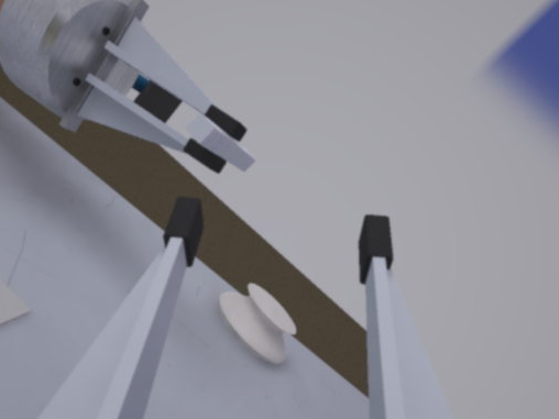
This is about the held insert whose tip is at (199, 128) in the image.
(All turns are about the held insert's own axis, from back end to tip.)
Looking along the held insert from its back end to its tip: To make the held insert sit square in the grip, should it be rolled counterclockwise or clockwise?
Clockwise
